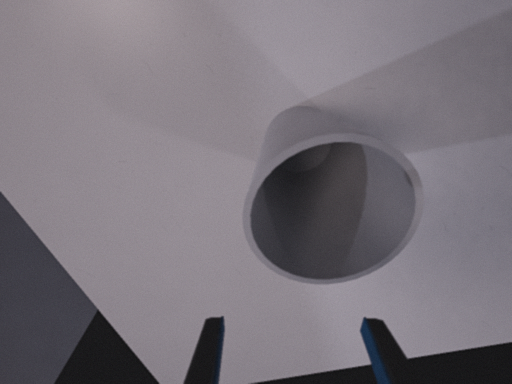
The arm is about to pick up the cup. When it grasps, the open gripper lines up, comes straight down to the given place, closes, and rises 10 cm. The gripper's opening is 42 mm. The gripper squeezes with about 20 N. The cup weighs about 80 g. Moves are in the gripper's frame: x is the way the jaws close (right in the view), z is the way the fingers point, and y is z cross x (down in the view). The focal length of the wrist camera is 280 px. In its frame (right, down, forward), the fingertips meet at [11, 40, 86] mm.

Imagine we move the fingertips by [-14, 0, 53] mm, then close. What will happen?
It's held firmly, and lifts cleanly.

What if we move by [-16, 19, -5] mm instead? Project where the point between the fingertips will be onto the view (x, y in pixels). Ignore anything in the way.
[241, 375]

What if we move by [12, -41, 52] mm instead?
[315, 142]

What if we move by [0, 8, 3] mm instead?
[290, 330]

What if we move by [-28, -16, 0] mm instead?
[197, 283]
